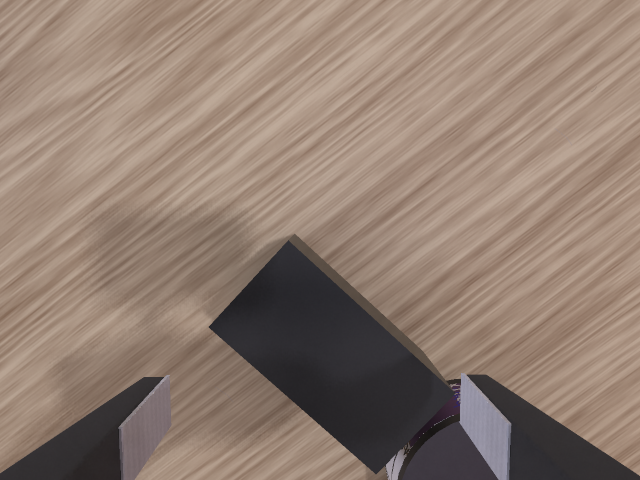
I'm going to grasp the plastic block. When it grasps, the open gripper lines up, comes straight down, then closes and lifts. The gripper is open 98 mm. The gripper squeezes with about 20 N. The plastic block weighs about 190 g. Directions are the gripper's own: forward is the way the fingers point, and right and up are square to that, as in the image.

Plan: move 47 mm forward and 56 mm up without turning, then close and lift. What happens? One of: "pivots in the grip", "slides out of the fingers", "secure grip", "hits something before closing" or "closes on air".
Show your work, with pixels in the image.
Open fingertips: [208, 228] and [422, 228]
Their height above the table: 26 mm
Way in: clear.
The fingers overlap it by 20 mm from their tips.
They meet a corner or a slope.
That's too steep for friction to hold.
Answer: slides out of the fingers
